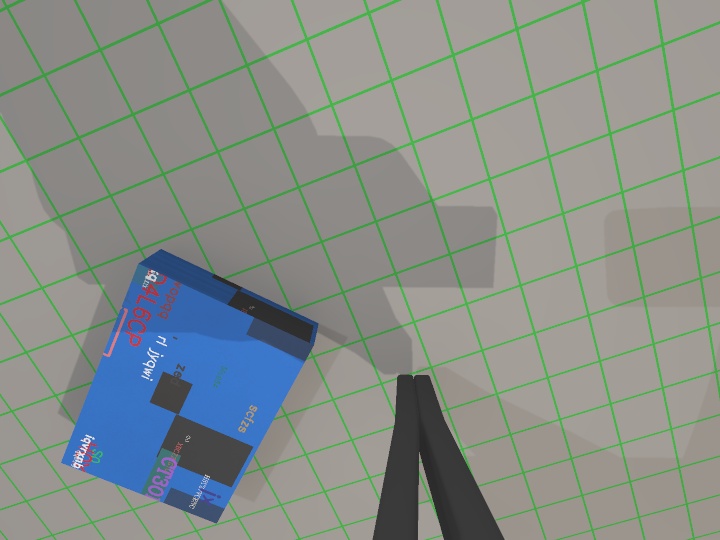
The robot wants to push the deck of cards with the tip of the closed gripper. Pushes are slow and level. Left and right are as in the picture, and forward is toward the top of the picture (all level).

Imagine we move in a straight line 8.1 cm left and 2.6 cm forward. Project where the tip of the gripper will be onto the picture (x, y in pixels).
(170, 321)

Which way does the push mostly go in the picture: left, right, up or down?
left

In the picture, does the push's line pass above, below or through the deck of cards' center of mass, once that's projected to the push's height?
Above it

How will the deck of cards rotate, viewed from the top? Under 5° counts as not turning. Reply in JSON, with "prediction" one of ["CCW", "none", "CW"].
{"prediction": "CCW"}

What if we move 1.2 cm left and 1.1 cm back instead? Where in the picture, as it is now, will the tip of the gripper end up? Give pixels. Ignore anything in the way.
(377, 417)
